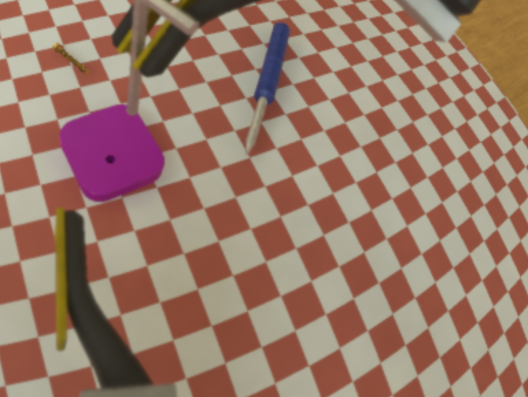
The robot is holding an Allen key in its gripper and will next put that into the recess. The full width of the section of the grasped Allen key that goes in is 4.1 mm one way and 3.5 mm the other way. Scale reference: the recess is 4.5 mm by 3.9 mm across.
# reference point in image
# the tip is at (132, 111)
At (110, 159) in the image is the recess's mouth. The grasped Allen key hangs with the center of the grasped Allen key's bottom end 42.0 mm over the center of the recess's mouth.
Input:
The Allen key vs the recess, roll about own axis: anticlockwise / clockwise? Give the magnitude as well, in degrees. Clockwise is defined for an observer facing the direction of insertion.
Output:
Hard to tell from this view: somewhere between 0 degrees and 38 degrees anticlockwise. A closer look or another angle would help.
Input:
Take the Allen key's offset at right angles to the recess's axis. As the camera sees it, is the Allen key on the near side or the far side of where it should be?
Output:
the near side
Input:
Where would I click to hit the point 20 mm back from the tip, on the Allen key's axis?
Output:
(136, 71)
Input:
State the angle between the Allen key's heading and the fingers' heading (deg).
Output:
35
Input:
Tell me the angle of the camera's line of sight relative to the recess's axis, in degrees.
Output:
31
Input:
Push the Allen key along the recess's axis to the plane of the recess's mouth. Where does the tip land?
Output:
(123, 173)
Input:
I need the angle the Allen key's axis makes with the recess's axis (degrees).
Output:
1
